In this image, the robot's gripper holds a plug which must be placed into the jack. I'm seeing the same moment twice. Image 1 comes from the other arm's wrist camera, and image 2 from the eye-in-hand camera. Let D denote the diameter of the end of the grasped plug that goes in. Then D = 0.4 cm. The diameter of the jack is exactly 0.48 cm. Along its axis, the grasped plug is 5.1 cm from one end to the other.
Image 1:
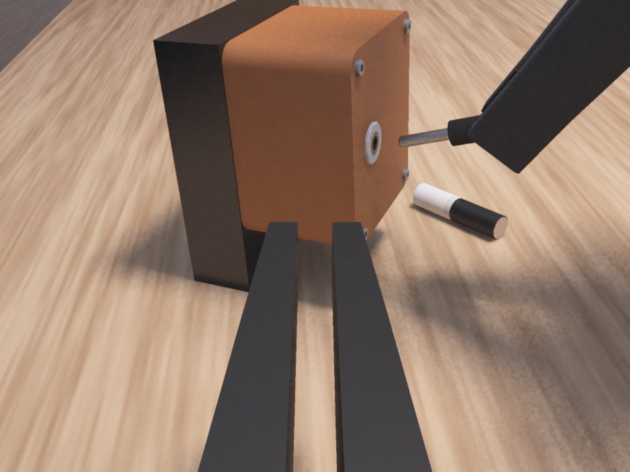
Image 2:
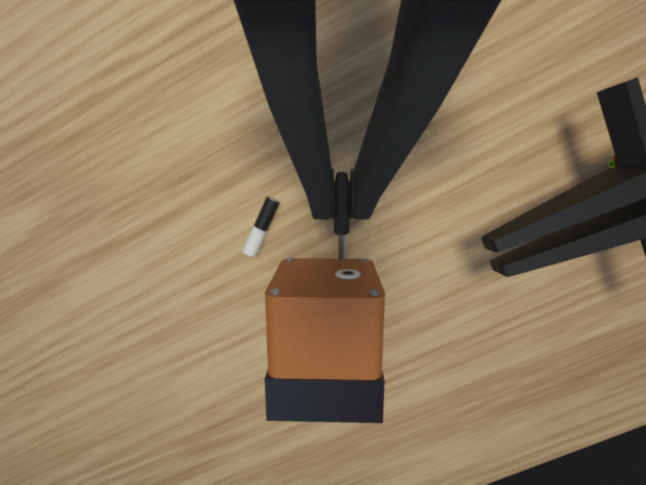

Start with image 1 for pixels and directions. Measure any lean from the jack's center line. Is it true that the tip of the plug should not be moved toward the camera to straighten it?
No

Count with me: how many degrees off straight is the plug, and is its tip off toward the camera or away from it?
6 degrees, away from the camera.
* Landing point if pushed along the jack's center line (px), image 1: (378, 139)

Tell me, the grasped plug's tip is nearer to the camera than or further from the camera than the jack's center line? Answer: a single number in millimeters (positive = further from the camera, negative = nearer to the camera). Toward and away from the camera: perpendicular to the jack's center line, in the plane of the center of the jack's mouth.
3.5

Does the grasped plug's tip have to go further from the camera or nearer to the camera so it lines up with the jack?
Nearer
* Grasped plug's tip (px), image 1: (399, 142)
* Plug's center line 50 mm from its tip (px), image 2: (341, 174)
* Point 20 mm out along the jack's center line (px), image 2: (348, 238)
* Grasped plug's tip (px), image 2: (341, 259)
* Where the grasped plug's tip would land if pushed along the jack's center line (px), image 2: (341, 272)
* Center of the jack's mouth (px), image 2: (348, 272)
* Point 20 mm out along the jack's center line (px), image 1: (433, 150)
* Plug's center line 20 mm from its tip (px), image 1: (457, 132)
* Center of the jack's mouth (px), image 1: (374, 143)

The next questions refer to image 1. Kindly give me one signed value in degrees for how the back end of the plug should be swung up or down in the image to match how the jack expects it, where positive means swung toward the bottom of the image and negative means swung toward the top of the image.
+15°
